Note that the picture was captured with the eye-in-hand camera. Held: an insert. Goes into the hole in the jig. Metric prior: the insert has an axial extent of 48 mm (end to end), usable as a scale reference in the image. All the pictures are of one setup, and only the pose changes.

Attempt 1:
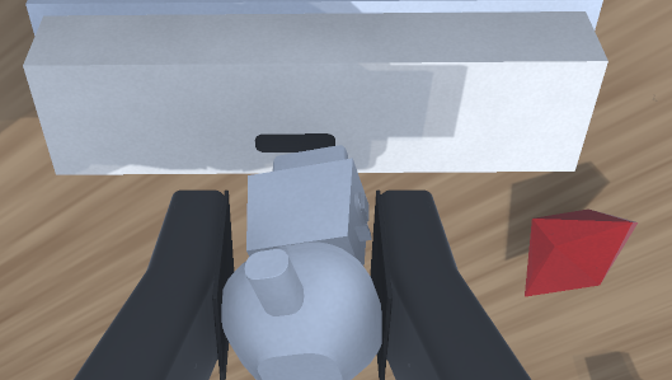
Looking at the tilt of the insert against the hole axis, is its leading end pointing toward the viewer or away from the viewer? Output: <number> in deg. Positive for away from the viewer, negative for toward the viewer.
0
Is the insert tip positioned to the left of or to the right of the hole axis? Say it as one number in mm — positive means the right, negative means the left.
3.3
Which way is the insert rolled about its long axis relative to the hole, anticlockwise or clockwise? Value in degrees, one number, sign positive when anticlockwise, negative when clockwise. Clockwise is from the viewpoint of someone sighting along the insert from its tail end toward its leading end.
15
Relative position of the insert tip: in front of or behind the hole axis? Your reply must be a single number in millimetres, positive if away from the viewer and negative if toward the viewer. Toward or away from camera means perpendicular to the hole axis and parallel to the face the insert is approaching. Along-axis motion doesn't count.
-5.1
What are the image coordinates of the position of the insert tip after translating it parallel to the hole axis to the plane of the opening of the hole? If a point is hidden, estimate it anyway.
(310, 126)
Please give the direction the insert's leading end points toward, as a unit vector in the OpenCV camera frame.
[0.04, -0.65, 0.76]

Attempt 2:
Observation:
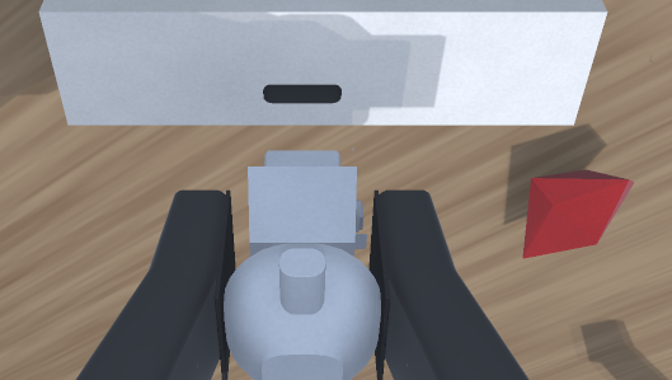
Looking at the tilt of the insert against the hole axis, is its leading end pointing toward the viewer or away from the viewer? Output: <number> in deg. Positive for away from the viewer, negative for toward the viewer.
0
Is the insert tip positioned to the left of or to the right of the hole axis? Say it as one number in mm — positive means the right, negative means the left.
0.0
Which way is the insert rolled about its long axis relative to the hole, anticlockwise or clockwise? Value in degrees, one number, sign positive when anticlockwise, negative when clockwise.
0
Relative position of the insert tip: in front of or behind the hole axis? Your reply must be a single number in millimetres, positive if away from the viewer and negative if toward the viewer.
0.0
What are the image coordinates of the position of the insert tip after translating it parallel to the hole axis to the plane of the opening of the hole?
(302, 93)
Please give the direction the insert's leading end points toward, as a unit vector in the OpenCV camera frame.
[0.00, -0.65, 0.76]

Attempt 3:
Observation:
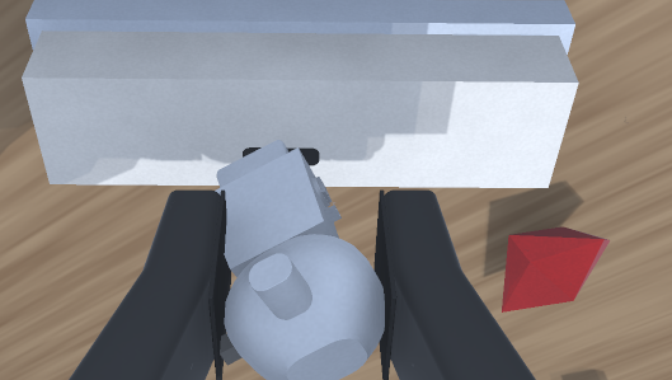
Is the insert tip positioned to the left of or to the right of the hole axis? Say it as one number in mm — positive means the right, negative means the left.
-6.4
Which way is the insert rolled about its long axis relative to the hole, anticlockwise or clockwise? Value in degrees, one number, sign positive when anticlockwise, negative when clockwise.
22
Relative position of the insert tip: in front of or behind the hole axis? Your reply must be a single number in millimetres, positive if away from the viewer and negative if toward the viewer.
-11.9
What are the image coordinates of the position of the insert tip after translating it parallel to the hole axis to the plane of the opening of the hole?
(253, 116)
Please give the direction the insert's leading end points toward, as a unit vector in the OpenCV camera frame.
[-0.30, -0.61, 0.73]

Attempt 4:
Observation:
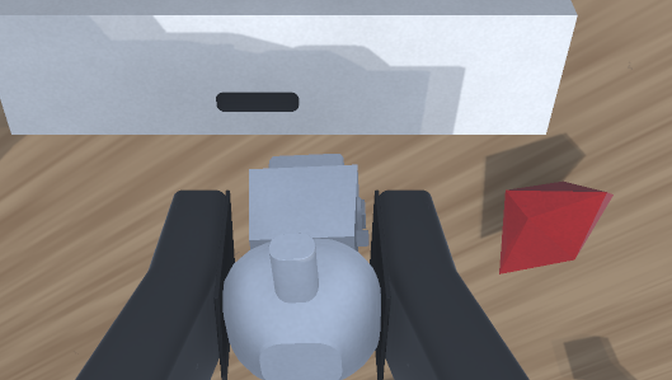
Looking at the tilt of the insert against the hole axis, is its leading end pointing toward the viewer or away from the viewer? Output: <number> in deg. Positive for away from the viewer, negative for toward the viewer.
4
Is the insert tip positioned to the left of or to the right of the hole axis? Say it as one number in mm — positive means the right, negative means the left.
10.5
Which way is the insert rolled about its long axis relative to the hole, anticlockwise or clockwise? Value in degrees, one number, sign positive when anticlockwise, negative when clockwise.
5
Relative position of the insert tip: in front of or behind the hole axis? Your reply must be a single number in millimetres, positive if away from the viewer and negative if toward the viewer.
6.3
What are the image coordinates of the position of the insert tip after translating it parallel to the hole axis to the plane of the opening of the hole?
(306, 125)
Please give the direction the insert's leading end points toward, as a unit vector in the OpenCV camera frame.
[0.02, -0.59, 0.81]

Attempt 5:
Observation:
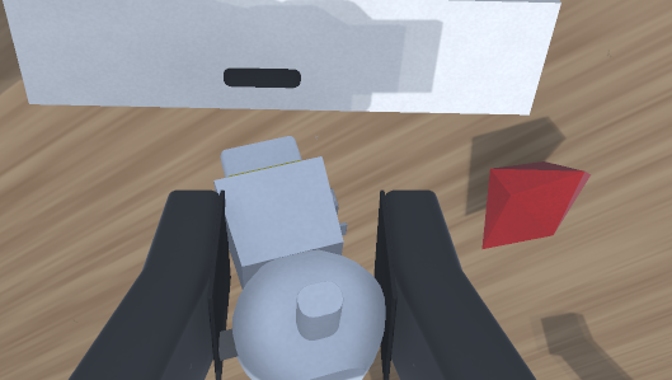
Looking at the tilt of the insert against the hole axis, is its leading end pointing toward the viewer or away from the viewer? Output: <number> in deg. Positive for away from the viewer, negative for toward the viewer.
-11
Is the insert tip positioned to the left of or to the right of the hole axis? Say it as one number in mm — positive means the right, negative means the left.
-0.2
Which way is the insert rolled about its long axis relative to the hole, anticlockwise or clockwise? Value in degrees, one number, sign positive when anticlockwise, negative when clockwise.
2
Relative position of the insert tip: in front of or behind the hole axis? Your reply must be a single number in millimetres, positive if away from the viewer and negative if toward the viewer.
-2.6
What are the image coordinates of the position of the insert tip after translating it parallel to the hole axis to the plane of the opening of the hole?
(262, 68)
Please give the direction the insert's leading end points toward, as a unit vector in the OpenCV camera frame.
[-0.27, -0.77, 0.58]
